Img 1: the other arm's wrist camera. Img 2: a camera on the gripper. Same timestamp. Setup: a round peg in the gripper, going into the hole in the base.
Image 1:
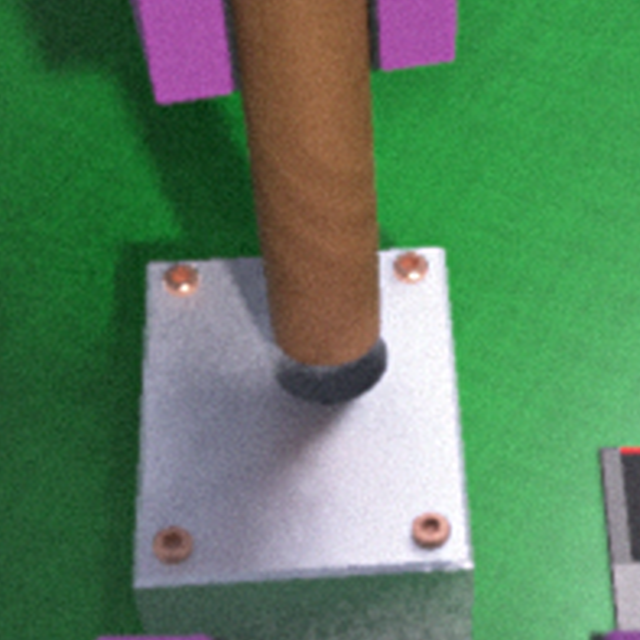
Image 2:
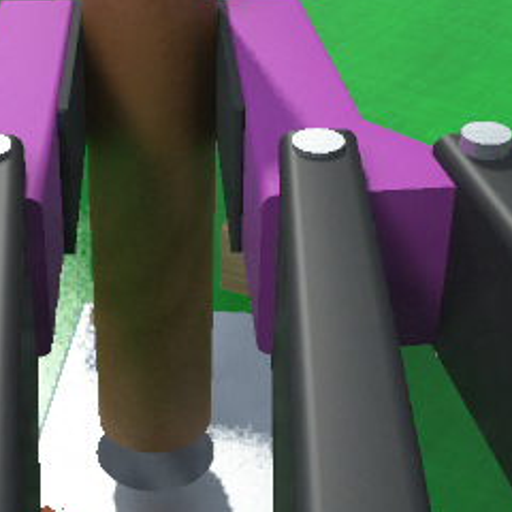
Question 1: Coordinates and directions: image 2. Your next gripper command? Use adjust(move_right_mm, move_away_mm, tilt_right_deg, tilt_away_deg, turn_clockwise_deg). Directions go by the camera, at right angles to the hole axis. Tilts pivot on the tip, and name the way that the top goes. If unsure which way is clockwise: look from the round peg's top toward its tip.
adjust(0.0, 0.1, 0, 0, 0)
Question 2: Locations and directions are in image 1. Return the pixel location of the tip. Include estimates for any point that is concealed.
(326, 328)
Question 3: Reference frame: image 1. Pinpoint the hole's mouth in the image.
(329, 358)
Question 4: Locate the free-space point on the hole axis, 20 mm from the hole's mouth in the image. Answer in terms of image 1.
(321, 263)
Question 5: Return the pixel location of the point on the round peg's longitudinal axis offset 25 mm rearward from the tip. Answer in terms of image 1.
(315, 203)
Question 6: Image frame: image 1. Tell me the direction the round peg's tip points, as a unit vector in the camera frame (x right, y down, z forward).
[0.02, 0.60, 0.80]
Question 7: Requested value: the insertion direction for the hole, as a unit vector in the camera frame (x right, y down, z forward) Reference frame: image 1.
[0.02, 0.60, 0.80]
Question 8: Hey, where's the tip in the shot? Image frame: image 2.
(154, 421)
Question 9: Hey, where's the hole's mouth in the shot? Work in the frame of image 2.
(155, 450)
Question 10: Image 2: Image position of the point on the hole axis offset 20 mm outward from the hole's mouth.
(153, 349)
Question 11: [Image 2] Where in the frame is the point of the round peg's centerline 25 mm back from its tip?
(153, 285)
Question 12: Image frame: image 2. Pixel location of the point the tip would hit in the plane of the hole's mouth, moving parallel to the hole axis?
(155, 451)
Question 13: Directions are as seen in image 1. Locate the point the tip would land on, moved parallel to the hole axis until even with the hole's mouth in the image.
(329, 357)
